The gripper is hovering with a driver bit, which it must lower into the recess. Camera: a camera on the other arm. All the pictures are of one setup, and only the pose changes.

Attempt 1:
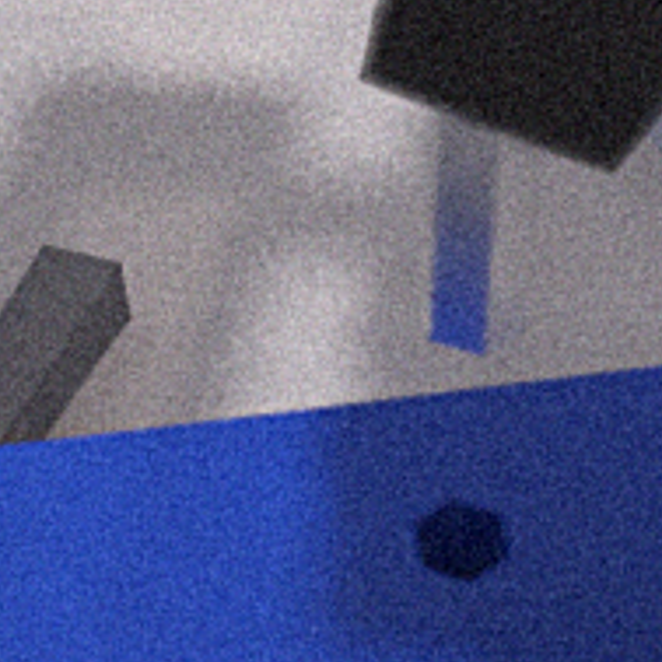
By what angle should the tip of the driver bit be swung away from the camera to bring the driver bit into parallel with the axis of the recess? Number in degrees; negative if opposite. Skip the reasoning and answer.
3
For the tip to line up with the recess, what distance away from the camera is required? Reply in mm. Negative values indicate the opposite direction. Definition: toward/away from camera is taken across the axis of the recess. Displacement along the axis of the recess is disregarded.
0
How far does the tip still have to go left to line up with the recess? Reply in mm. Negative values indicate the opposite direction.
0
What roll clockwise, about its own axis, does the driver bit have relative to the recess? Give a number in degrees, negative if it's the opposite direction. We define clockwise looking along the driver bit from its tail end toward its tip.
-1
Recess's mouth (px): (461, 537)
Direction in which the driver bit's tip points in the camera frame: [0.00, 0.77, 0.64]

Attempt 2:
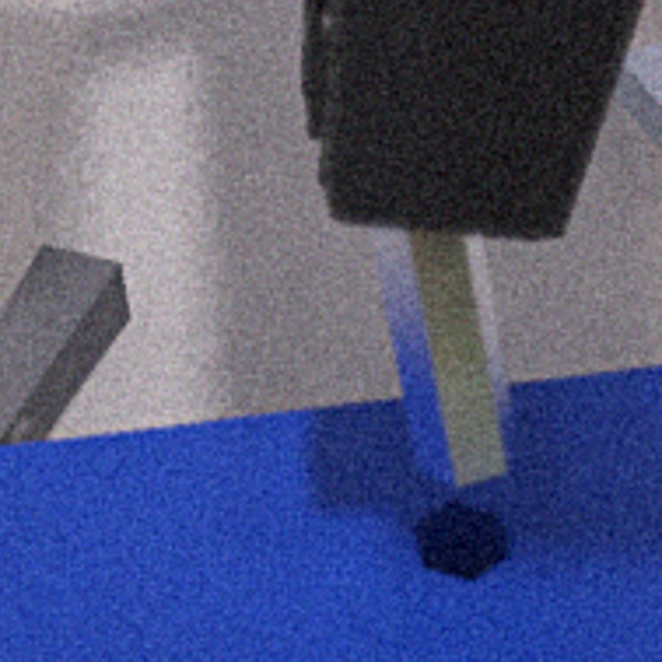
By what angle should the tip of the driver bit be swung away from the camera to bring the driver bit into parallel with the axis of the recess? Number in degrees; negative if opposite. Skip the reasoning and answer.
15
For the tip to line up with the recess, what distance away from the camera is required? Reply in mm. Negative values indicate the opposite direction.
1
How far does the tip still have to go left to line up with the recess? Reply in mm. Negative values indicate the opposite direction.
0
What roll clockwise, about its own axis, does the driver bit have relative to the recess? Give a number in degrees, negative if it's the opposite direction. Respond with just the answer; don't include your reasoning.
23
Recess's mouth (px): (461, 537)
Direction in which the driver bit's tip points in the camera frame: [0.19, 0.88, 0.43]

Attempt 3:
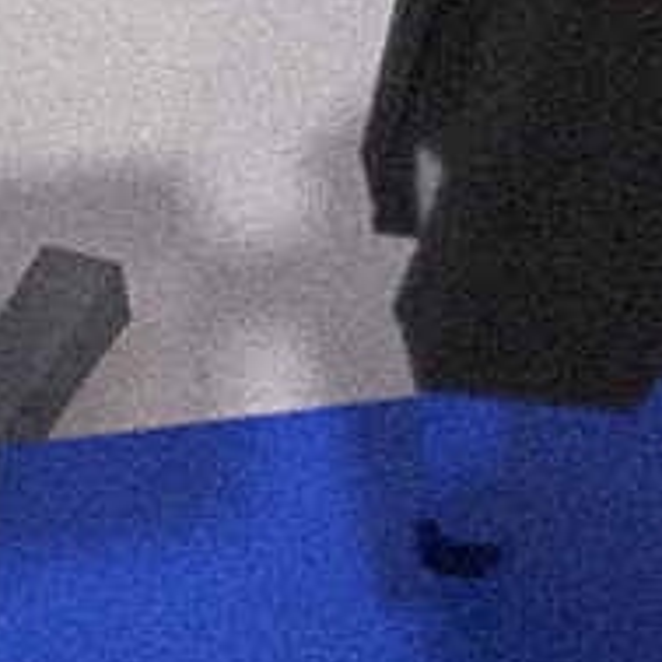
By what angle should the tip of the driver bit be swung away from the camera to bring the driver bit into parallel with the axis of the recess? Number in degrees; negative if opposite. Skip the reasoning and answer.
1
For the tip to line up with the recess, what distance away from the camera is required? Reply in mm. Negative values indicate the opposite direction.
2
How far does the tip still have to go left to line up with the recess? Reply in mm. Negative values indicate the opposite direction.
1
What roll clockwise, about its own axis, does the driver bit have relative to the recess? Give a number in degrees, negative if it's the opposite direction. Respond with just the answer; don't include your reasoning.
-20
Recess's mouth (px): (461, 537)
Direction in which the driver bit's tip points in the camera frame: [0.05, 0.75, 0.66]

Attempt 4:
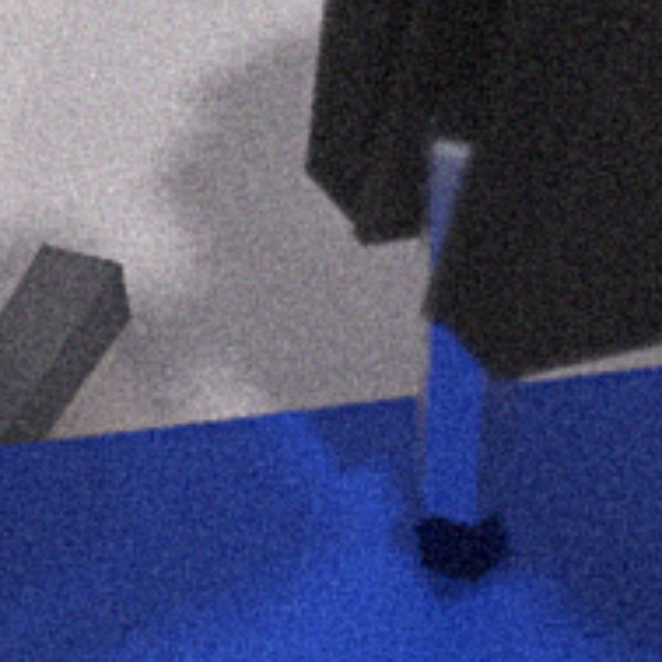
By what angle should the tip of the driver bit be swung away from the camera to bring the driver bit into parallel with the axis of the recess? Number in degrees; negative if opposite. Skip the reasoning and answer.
0
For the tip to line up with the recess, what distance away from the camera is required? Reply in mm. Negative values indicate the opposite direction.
0
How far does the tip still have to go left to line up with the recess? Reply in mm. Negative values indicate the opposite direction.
0
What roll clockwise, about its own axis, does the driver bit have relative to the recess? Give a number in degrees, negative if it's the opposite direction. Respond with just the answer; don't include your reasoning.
0
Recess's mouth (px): (461, 537)
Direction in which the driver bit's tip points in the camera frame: [0.02, 0.74, 0.67]

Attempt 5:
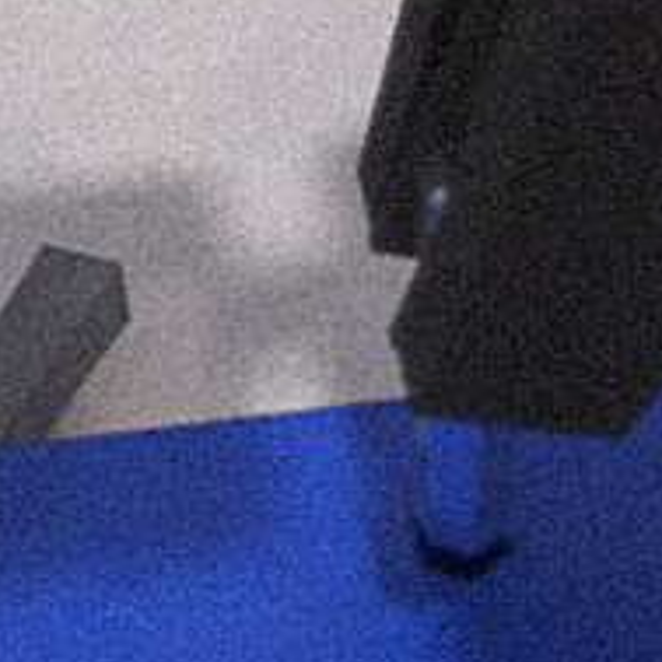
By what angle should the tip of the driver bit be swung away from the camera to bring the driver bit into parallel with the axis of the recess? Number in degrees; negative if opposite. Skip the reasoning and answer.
0
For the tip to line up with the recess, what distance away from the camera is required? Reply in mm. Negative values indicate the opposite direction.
0
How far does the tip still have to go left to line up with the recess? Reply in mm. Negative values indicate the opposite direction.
0
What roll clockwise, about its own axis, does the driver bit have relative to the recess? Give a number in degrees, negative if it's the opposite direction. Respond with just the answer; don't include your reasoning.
0
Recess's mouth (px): (461, 537)
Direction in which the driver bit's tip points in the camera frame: [0.02, 0.74, 0.67]

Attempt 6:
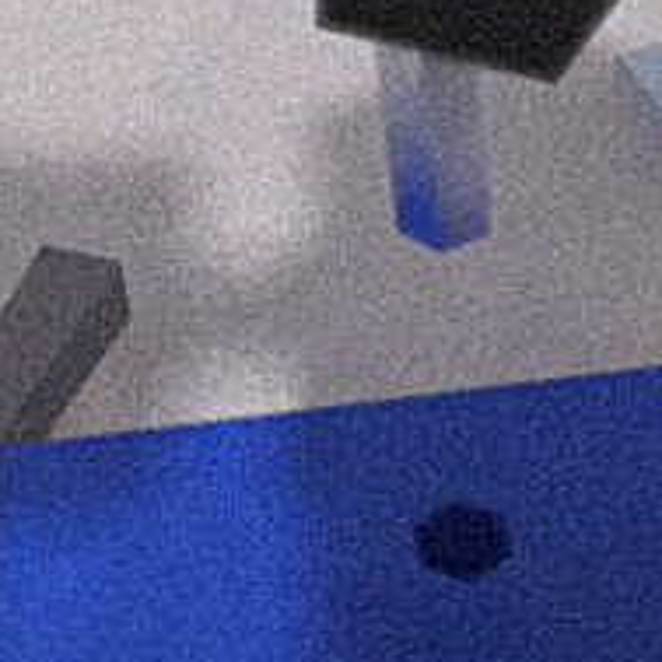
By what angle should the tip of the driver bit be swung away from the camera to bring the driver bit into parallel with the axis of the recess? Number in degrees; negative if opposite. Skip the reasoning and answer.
-3
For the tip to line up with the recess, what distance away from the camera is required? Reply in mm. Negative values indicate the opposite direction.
-9
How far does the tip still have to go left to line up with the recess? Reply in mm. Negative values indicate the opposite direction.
-2
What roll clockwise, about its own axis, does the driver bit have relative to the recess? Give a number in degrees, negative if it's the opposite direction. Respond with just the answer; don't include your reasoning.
17
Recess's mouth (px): (461, 537)
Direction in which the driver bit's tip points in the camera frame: [0.11, 0.71, 0.70]

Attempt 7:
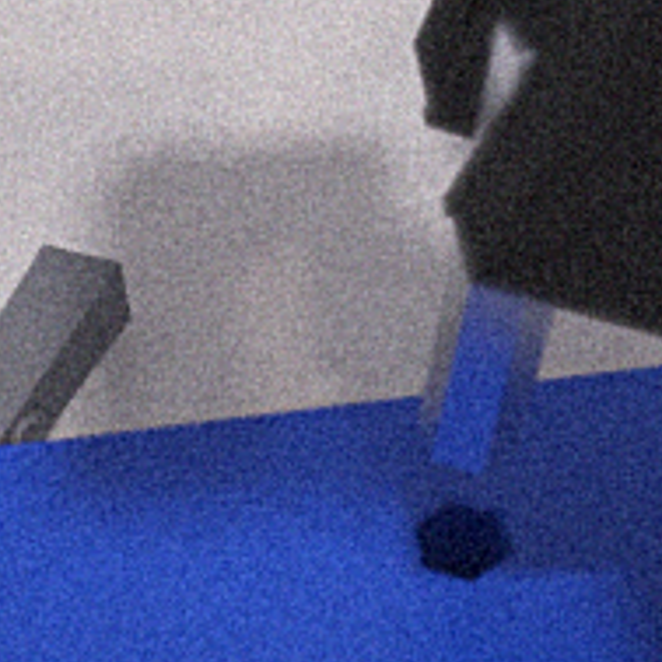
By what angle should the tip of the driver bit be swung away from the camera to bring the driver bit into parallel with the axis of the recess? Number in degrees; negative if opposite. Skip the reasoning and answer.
2
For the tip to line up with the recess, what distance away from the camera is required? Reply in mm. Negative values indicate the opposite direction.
0
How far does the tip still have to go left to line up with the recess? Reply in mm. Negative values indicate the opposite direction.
0
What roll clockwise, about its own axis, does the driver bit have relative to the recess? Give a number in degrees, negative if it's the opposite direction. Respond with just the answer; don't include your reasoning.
-5
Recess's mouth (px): (461, 537)
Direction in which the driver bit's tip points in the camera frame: [-0.11, 0.75, 0.66]

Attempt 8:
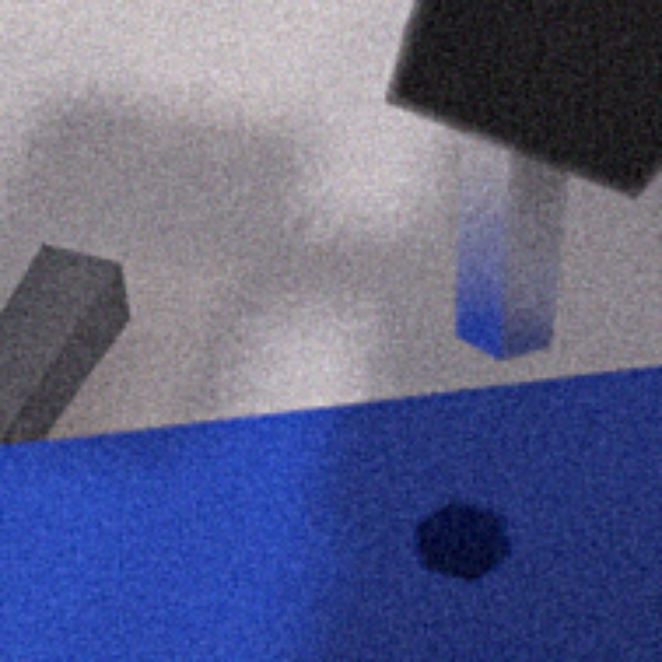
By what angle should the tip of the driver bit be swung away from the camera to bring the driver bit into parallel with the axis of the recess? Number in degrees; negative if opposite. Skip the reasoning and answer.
1
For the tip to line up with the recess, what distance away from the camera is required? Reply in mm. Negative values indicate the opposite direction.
-1
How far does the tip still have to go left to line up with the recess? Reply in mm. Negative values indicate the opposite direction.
2
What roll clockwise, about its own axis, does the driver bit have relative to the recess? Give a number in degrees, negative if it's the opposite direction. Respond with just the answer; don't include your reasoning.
19
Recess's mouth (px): (461, 537)
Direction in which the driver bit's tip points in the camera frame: [0.03, 0.75, 0.66]
